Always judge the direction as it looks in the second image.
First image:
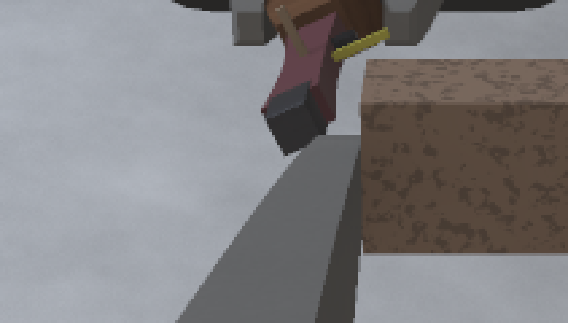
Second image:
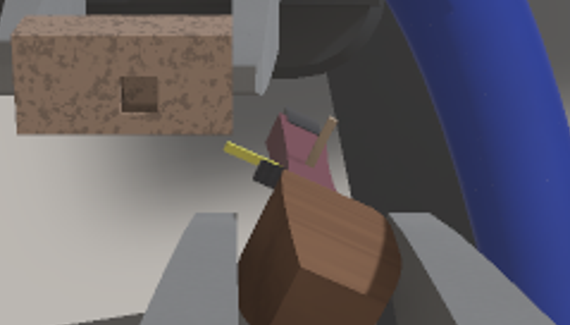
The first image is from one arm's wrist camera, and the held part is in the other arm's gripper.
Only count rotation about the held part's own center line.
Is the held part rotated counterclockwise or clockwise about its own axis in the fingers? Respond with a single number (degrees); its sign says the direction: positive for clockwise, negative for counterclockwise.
25

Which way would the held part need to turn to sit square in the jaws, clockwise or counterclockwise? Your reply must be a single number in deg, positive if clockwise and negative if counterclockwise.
-25
